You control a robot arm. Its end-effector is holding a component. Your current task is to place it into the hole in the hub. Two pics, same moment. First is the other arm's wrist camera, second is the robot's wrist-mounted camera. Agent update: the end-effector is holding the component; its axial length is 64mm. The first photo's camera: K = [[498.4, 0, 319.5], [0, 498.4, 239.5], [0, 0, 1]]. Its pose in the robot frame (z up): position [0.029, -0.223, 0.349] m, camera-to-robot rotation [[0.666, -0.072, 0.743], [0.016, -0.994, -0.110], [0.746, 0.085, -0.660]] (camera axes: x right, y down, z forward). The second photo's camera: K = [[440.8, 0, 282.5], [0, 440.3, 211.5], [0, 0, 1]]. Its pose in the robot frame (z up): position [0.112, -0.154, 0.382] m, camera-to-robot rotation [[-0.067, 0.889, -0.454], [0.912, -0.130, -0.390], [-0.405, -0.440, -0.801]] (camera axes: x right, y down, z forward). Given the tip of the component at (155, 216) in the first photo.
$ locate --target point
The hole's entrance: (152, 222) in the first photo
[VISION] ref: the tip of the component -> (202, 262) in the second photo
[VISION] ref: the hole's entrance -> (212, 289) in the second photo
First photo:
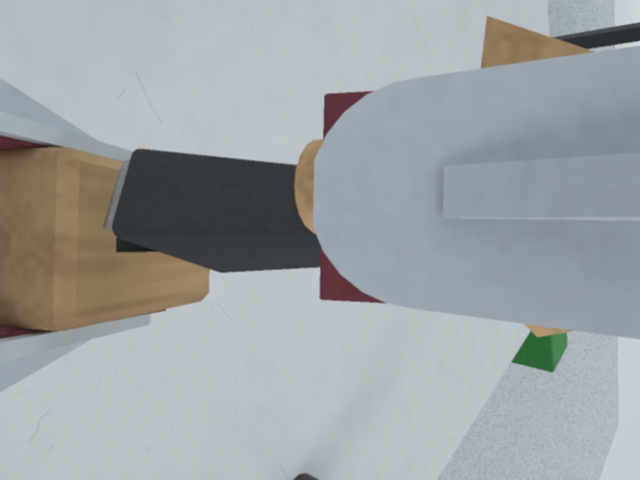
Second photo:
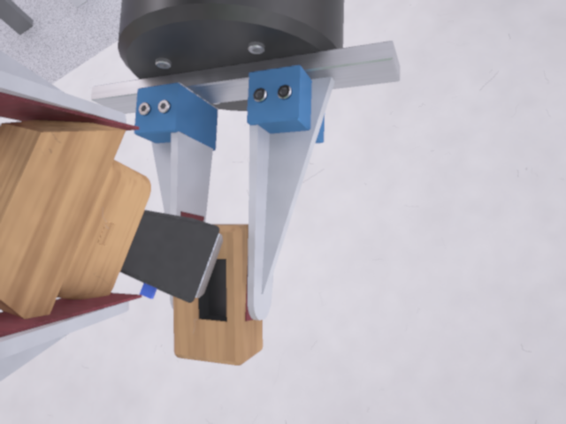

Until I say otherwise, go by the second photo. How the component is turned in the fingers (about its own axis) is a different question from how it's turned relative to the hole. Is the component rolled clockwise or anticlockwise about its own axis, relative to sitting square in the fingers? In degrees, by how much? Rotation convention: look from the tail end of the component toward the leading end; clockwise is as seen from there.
15° clockwise
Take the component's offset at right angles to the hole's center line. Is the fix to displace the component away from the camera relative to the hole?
Yes
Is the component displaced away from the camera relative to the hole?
No
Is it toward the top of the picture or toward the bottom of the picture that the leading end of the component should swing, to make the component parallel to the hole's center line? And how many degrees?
16° up
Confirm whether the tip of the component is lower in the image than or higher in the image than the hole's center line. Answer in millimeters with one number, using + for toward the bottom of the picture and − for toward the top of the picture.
-8.4
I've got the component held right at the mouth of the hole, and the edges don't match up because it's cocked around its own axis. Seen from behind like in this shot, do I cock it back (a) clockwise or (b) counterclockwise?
b
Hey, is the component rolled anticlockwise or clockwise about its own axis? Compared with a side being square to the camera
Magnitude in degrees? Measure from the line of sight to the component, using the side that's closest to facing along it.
2° clockwise
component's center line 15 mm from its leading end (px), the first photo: (231, 217)
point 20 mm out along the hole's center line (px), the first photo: (263, 224)
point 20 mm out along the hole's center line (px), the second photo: (172, 302)
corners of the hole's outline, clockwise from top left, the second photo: (197, 258), (226, 258), (227, 321), (198, 319)
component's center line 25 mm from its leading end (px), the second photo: (146, 245)
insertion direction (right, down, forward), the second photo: [0.37, -0.01, 0.93]
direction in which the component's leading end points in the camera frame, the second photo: [0.38, 0.27, 0.88]
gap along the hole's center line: 6.1 mm
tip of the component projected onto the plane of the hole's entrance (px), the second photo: (213, 260)
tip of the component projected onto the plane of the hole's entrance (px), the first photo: (119, 215)
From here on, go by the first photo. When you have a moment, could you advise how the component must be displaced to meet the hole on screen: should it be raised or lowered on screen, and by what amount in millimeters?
Lowered, 1.0 mm
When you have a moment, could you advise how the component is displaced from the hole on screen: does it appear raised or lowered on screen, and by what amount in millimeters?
Raised, 1.0 mm
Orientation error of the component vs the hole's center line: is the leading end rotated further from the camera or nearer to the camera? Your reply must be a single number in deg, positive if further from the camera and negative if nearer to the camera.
16
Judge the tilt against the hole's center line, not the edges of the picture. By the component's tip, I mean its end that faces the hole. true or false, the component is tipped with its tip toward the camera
false
